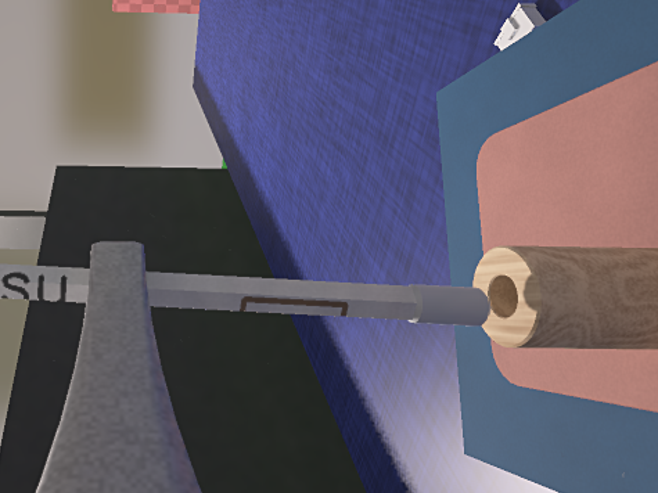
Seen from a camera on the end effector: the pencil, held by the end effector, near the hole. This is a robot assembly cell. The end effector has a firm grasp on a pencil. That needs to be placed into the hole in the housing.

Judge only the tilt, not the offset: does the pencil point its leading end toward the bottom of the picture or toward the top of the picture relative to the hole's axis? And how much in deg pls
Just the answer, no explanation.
2 deg down

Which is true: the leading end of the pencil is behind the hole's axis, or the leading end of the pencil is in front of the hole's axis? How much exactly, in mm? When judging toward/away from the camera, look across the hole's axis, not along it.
1.5 mm in front

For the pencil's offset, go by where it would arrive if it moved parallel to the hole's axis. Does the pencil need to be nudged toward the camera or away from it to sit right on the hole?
Away from it
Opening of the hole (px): (502, 296)
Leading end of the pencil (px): (482, 307)
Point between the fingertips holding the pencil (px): (117, 263)
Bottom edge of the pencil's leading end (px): (482, 321)
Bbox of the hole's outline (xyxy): [488, 274, 517, 317]
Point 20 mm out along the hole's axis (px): (396, 294)

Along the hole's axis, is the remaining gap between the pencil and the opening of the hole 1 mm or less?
No
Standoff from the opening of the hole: 4.9 mm
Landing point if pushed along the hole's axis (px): (508, 307)
